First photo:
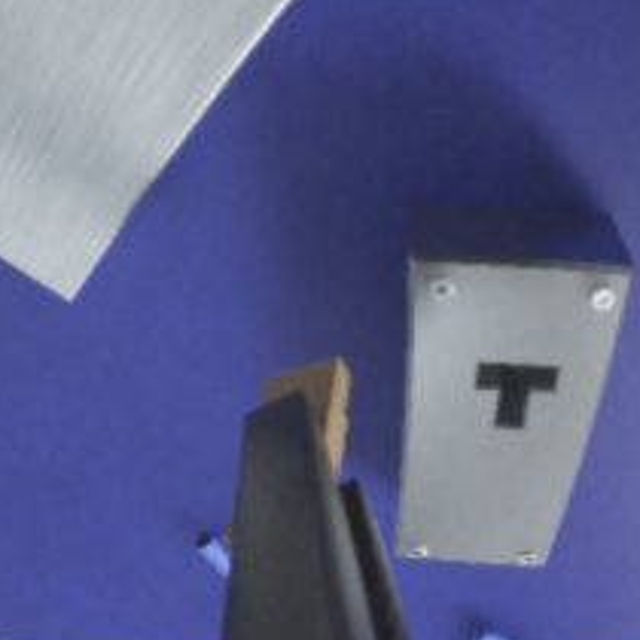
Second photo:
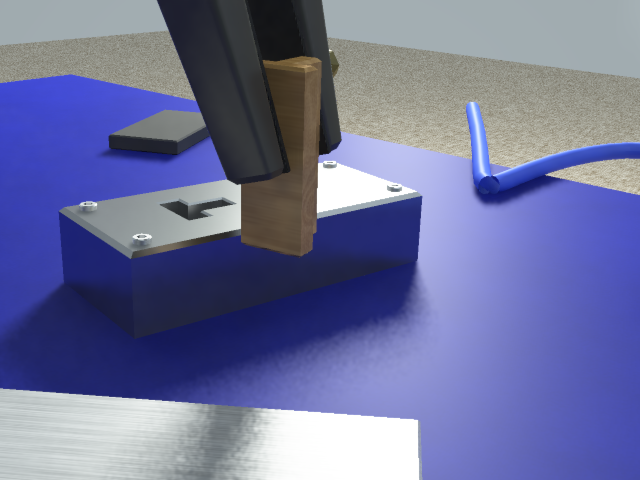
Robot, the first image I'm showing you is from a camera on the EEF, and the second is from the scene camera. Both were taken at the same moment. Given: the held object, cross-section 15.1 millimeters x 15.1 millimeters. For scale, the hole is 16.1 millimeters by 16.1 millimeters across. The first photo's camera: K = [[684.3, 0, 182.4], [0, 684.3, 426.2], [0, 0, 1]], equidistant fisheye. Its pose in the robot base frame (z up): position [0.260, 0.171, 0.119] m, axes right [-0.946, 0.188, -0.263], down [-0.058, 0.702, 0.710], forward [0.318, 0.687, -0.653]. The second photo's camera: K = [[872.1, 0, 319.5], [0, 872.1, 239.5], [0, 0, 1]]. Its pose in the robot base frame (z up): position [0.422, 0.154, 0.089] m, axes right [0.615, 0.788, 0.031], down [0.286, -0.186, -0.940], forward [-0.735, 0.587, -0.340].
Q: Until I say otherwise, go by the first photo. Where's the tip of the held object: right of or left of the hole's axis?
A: left
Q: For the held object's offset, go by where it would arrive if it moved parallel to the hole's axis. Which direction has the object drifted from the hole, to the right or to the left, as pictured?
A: It has drifted to the left.
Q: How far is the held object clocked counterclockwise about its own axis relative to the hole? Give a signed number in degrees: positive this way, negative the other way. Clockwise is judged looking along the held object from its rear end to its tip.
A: 22
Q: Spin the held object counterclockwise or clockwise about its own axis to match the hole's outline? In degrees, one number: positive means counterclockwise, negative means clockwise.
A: -22
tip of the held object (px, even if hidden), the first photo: (319, 392)
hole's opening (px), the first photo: (514, 398)
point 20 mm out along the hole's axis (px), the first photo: (521, 477)
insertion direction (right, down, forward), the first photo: [0.26, -0.71, 0.65]
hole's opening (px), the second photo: (201, 205)
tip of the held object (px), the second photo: (288, 242)
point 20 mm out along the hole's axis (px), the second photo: (200, 128)
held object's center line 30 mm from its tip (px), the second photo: (291, 107)
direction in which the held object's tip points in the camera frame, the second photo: [-0.03, 0.94, 0.34]
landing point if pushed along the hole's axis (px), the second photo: (288, 250)
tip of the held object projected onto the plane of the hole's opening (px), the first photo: (320, 386)
